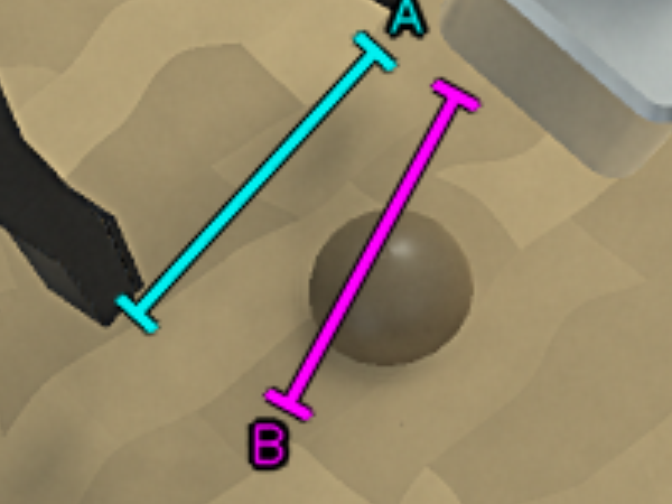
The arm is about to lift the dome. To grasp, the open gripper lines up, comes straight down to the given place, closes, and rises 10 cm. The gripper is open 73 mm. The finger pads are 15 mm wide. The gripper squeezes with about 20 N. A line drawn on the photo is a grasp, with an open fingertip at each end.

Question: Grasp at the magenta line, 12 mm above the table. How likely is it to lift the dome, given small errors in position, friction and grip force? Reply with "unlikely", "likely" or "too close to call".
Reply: unlikely
